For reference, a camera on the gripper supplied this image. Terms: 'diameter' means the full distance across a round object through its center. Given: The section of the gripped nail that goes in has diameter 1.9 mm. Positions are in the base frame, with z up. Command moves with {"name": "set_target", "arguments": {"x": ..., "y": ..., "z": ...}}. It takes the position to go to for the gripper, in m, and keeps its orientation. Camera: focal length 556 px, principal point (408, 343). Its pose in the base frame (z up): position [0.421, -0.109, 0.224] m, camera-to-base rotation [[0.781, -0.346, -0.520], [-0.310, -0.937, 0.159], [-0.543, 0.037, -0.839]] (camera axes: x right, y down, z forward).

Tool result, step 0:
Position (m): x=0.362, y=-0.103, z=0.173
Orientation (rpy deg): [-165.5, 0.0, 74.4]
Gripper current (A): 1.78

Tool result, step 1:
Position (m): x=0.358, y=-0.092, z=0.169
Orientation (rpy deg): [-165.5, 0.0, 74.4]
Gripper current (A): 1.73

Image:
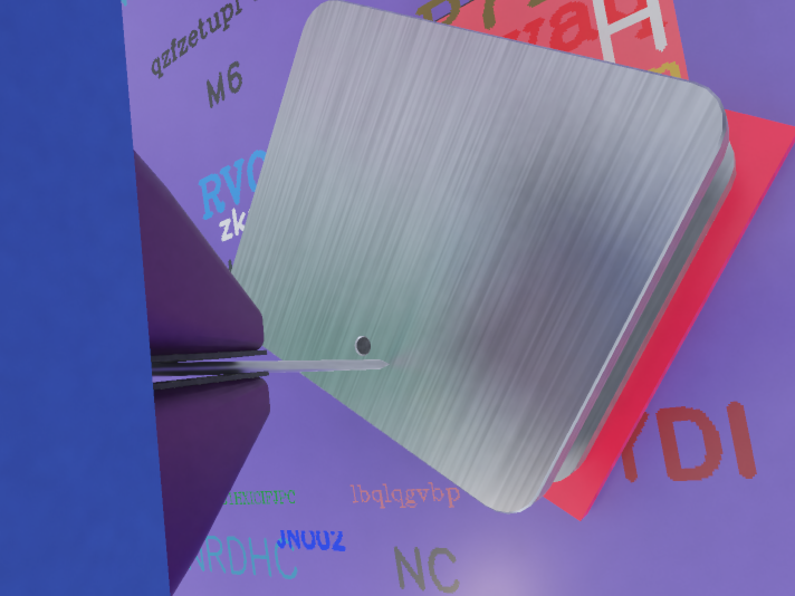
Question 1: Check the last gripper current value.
1.73 A

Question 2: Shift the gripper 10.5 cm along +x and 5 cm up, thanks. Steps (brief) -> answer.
Now at x=0.358, y=-0.092, z=0.169
Move by x=0.105, y=0.000, z=0.050
x: 0.358 + 0.105 = 0.463
y: -0.092 + 0.000 = -0.092
z: 0.169 + 0.050 = 0.219
Final answer: {"name": "set_target", "arguments": {"x": 0.463, "y": -0.092, "z": 0.219}}

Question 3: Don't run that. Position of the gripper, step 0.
x=0.362, y=-0.103, z=0.173

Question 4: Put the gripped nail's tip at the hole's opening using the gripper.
{"name": "set_target", "arguments": {"x": 0.353, "y": -0.086, "z": 0.169}}
